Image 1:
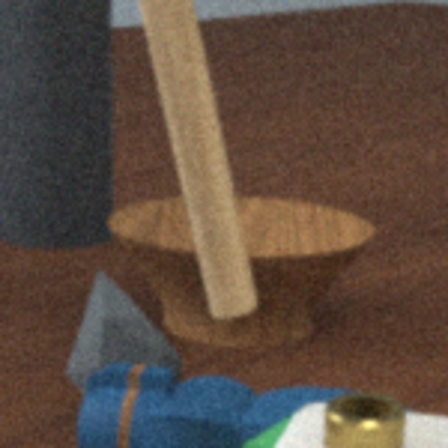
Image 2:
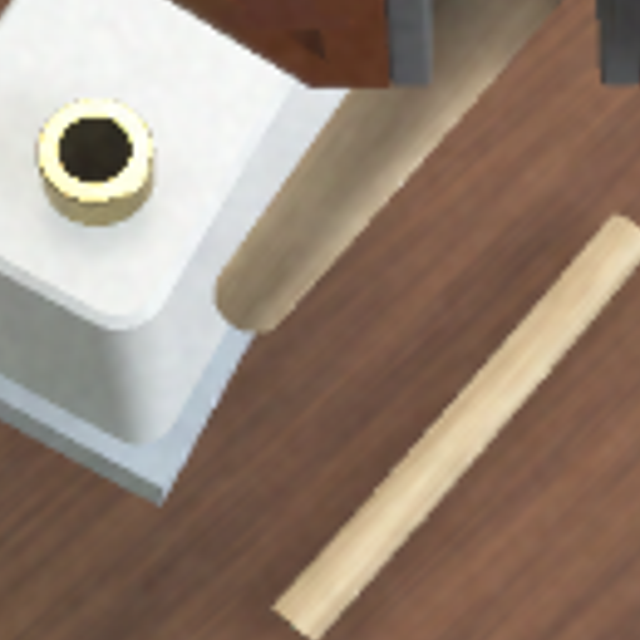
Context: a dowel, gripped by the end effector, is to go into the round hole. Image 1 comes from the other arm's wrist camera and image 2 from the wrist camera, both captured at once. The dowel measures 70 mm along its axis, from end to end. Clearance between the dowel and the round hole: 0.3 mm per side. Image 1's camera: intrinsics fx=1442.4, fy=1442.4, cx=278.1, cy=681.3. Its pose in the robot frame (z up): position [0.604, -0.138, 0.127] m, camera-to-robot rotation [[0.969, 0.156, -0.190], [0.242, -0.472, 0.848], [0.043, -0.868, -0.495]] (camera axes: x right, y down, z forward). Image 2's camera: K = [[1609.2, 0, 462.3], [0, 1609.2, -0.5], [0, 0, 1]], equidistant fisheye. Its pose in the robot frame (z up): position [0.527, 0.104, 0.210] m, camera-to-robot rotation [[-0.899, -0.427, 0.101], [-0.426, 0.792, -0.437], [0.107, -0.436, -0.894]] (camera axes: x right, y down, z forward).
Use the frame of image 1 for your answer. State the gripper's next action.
Swing the dowel's tail end 12° right, pivoting on its leading end. Shift the dowel 1.99 cm right and 1.40 cm towards the camera. Then slide it straight in.
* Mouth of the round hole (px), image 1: (365, 407)
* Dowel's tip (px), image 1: (234, 308)
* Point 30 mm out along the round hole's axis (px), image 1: (378, 199)
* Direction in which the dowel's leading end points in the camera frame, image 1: [0.19, 0.80, 0.58]
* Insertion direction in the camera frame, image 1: [-0.02, 0.82, 0.57]
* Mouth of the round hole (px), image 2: (94, 149)
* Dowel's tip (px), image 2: (251, 296)
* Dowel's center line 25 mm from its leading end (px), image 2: (328, 198)
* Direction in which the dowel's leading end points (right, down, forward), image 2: [-0.35, 0.46, 0.81]
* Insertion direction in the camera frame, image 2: [-0.14, 0.50, 0.85]
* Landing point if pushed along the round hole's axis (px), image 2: (249, 328)
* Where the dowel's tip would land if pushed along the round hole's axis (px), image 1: (234, 366)
